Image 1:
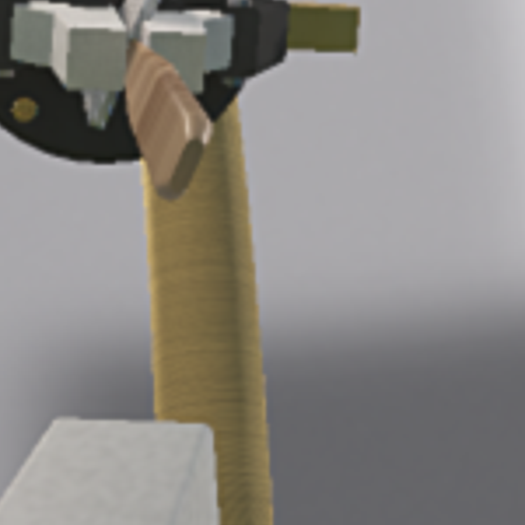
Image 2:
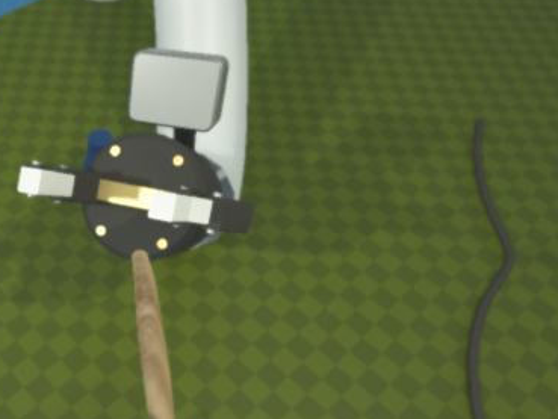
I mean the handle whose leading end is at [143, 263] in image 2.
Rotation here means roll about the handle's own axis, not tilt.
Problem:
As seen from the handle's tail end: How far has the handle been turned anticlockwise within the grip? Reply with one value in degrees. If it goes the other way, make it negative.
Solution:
19
